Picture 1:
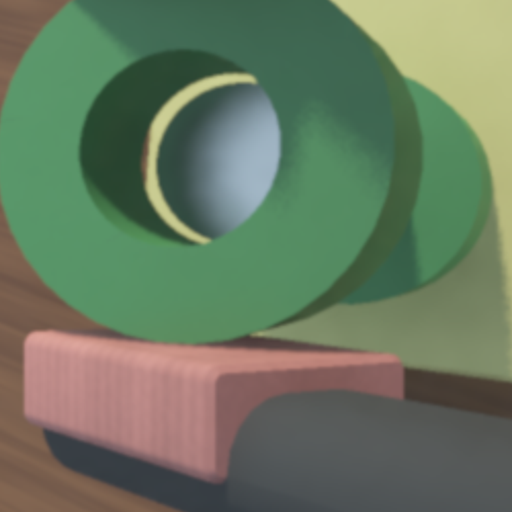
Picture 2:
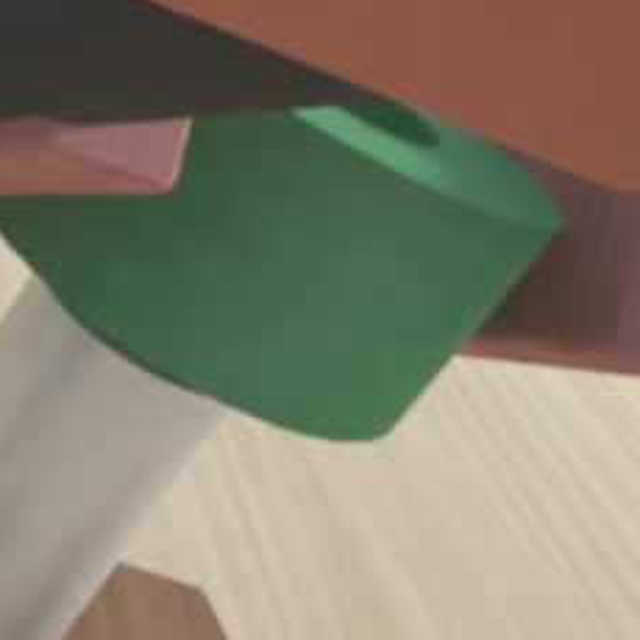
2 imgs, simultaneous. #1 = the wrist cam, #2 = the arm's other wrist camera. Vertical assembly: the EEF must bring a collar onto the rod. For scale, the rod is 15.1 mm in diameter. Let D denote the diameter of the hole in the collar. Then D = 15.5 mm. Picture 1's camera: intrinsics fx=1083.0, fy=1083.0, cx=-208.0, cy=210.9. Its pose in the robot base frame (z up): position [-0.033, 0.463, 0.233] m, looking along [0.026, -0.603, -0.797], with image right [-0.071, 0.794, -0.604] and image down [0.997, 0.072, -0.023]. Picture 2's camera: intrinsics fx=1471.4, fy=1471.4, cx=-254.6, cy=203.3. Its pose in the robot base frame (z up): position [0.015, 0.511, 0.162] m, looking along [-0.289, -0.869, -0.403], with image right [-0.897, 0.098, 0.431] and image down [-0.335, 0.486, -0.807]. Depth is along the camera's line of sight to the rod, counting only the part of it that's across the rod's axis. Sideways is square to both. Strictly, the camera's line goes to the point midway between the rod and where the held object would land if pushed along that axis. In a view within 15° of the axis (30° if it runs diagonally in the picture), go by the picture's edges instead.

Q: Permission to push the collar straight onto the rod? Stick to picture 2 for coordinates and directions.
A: Yes. It's lined up and straight, so push it straight on.
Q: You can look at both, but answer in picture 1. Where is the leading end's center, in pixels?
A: x=228, y=160
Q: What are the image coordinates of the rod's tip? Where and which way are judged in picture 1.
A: x=236, y=163
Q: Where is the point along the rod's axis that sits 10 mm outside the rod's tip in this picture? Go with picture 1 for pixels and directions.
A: x=204, y=156
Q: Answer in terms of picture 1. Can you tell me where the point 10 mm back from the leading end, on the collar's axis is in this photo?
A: x=194, y=152
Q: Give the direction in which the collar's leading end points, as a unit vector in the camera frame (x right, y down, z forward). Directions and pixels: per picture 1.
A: [0.60, 0.03, 0.80]
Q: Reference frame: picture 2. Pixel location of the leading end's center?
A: x=176, y=278
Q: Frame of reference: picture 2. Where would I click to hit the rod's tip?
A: x=143, y=320
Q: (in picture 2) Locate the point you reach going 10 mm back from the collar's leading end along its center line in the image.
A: x=268, y=147
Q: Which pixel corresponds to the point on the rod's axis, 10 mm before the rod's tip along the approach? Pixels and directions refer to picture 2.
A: x=231, y=193
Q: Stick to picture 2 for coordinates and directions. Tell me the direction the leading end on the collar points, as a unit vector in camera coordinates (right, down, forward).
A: [-0.44, 0.80, 0.41]
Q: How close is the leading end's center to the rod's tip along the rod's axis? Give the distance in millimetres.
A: 3.6 mm
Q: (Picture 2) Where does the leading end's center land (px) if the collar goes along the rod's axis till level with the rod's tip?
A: x=145, y=322
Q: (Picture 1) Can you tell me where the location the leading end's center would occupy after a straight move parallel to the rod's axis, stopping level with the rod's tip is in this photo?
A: x=239, y=163
